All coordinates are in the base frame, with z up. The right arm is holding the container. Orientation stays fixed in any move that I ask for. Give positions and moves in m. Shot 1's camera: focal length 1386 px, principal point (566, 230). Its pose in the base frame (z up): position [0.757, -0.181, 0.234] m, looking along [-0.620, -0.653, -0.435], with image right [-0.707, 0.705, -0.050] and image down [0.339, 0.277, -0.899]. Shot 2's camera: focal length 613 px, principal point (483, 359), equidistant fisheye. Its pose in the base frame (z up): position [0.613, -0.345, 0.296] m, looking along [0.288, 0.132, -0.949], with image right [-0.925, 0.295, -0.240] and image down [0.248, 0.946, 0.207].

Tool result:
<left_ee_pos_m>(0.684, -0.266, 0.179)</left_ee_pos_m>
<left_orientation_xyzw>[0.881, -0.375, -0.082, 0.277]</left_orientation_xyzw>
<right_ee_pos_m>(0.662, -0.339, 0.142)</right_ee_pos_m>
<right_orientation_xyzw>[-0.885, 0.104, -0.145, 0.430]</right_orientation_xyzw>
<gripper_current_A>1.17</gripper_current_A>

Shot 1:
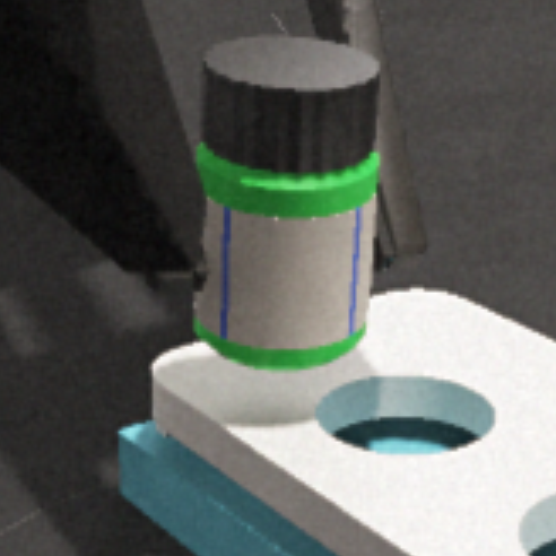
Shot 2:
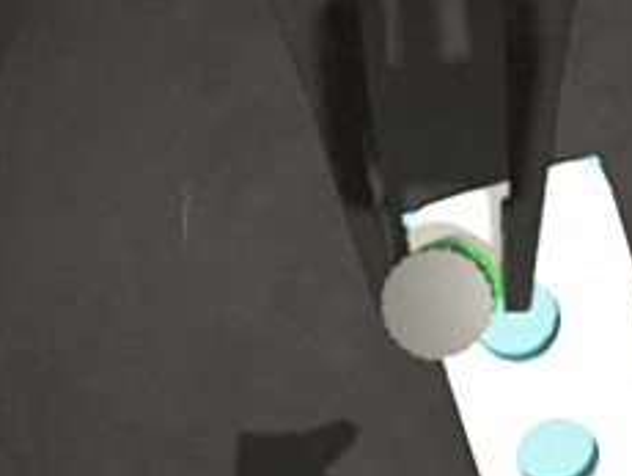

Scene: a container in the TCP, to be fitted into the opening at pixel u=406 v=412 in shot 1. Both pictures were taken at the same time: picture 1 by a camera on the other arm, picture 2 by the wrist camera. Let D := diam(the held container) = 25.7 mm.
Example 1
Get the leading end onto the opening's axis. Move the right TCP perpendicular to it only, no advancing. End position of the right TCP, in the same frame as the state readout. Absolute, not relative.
(0.651, -0.322, 0.140)
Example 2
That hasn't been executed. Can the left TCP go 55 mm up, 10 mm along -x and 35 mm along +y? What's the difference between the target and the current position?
(-0.010, 0.035, 0.055)
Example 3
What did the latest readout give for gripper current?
1.17 A
